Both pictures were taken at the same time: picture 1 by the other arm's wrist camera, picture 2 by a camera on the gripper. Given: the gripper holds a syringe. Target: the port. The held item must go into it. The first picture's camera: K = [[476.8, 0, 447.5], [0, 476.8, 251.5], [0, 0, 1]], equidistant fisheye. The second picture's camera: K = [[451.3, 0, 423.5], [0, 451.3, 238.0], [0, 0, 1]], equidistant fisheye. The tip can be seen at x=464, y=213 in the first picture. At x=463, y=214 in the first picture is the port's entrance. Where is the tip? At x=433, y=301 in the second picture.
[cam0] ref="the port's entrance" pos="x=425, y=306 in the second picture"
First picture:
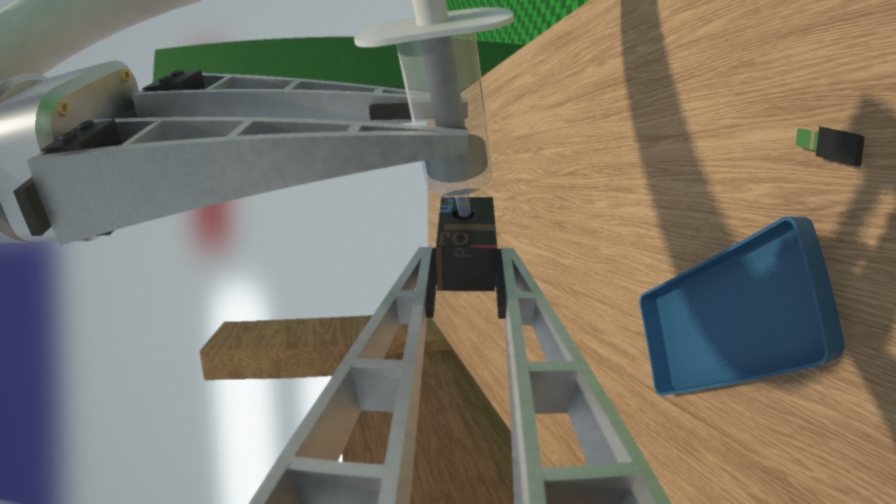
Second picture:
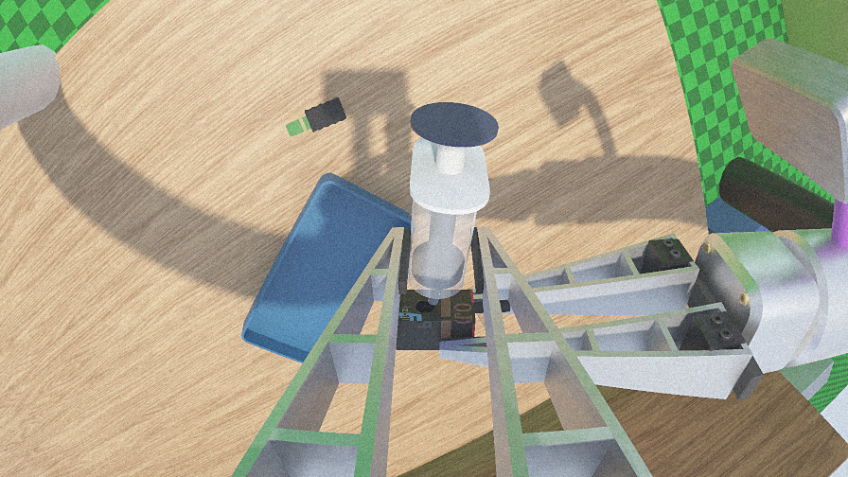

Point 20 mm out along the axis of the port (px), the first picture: x=463, y=154
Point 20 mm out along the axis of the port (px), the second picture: x=423, y=263
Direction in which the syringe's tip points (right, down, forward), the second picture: [-0.07, 0.75, 0.66]
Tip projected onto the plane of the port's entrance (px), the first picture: x=464, y=219
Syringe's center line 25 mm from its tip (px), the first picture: x=452, y=140
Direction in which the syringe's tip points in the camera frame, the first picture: [0.15, 0.76, 0.63]
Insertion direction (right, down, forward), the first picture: [0.01, 0.82, 0.57]
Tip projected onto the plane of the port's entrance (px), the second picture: x=433, y=305
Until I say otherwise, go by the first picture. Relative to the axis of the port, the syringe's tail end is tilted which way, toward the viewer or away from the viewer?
Toward
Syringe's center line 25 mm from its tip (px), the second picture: x=439, y=252
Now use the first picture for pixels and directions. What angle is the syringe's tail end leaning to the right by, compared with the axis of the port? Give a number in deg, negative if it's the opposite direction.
-8
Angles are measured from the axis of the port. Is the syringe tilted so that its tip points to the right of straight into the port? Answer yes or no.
yes
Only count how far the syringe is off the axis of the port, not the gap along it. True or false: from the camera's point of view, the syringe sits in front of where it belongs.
True
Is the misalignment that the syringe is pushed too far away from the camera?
No
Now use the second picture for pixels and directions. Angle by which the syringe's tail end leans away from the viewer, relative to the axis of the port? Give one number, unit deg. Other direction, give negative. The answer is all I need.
-8
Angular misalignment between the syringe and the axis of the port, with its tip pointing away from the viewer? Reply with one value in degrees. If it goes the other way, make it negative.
8
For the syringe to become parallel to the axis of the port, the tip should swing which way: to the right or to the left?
Right
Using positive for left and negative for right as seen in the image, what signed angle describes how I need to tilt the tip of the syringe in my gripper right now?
-5°
